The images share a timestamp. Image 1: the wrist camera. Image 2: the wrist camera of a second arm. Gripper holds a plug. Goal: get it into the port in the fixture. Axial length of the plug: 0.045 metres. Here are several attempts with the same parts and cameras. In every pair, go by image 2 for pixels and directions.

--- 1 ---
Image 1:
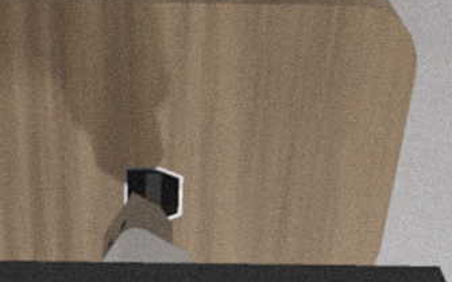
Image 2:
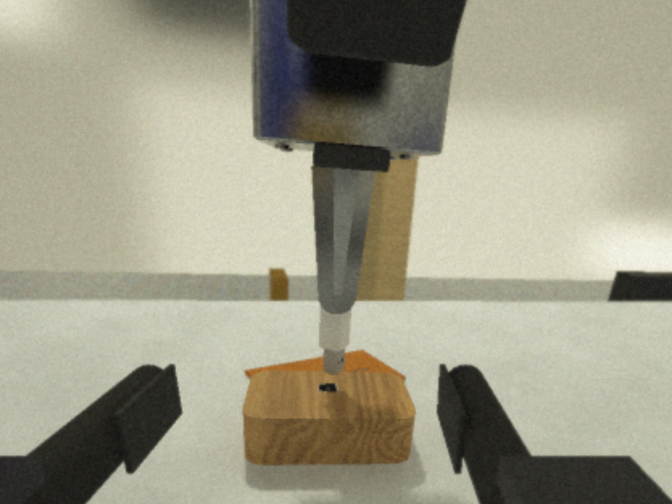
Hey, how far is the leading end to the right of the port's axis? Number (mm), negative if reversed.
1.9
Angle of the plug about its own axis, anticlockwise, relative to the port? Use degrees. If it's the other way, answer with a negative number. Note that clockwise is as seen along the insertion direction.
-31.4
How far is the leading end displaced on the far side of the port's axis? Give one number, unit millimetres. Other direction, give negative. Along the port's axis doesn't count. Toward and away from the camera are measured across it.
0.3
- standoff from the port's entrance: 8.3 mm

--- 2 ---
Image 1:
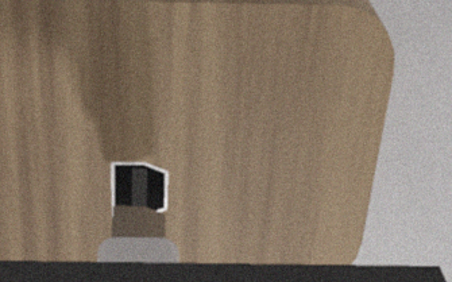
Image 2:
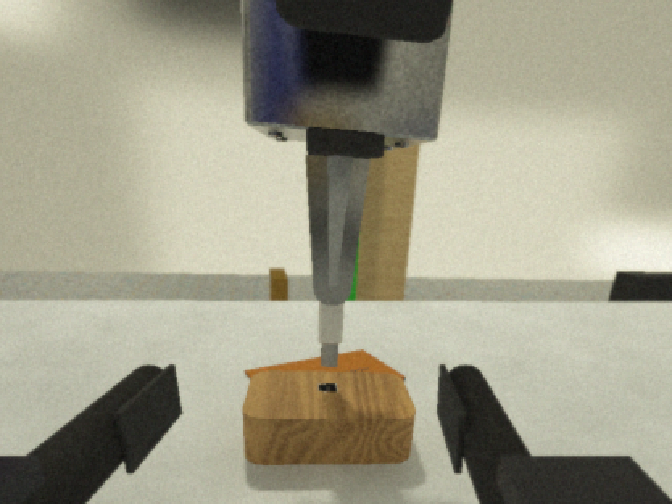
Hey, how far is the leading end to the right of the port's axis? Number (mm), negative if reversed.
0.0
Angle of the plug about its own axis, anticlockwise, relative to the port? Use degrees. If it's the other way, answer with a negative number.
0.0
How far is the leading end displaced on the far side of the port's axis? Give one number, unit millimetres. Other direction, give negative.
0.0
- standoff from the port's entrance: 11.9 mm

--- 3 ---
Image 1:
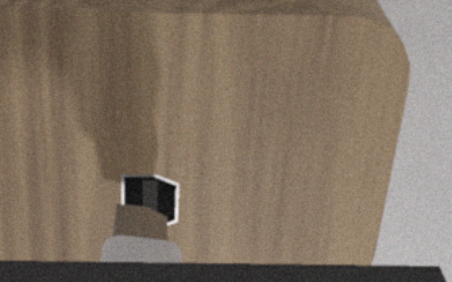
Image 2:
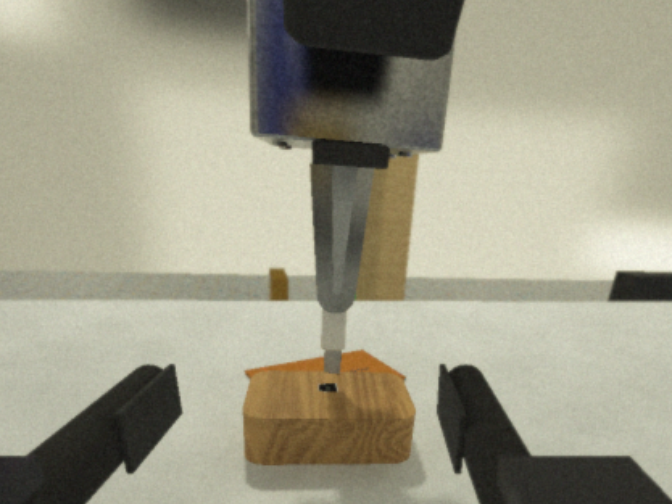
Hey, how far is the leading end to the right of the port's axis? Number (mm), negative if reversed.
1.6
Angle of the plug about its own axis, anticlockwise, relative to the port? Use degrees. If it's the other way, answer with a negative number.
-6.9
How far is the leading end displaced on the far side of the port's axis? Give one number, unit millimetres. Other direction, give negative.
-0.4
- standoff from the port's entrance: 9.0 mm

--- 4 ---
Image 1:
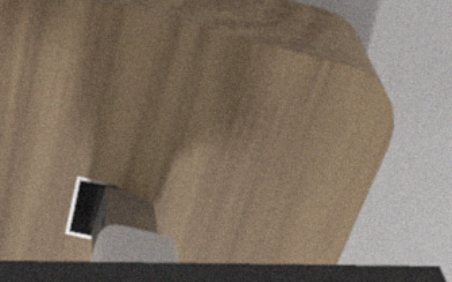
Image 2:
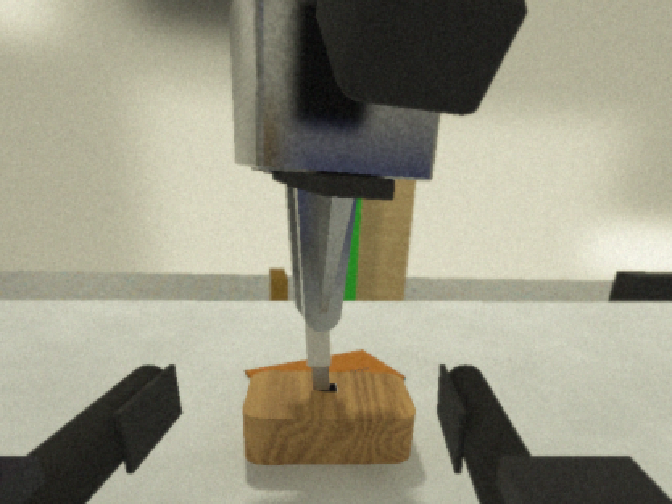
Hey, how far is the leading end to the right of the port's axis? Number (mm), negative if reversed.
-3.1
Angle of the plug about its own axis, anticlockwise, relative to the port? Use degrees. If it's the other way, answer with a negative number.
-3.5
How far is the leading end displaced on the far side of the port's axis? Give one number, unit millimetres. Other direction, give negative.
-0.7
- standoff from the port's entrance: 0.6 mm

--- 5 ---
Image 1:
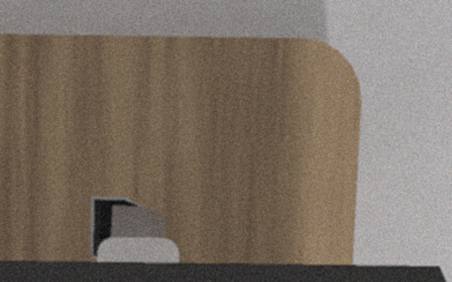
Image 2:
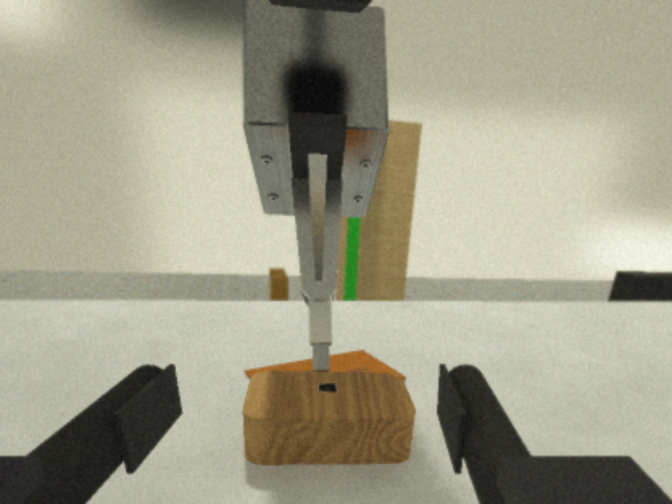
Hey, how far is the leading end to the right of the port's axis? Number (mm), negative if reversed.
-3.4
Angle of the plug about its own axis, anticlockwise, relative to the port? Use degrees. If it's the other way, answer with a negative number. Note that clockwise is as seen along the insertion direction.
-0.3
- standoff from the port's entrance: 8.3 mm

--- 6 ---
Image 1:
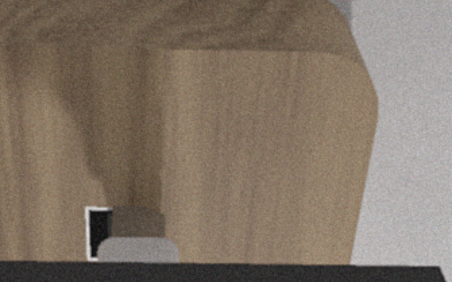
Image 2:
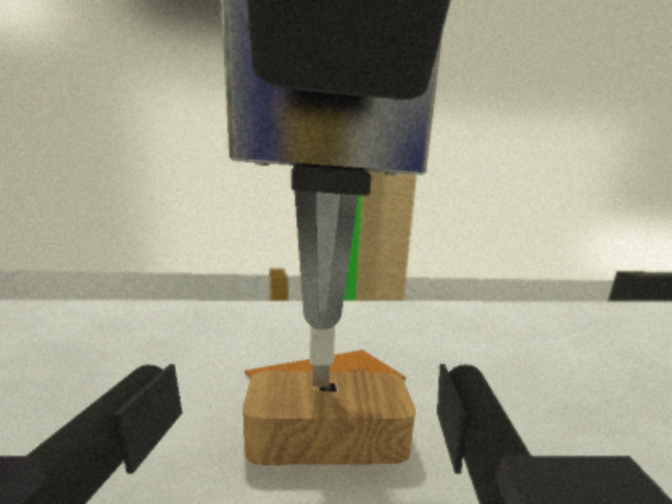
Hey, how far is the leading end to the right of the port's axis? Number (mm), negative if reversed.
-3.4
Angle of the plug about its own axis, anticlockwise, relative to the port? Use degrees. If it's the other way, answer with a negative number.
0.0
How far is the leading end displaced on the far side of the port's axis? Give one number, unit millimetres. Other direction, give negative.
-3.2
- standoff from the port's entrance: 3.6 mm
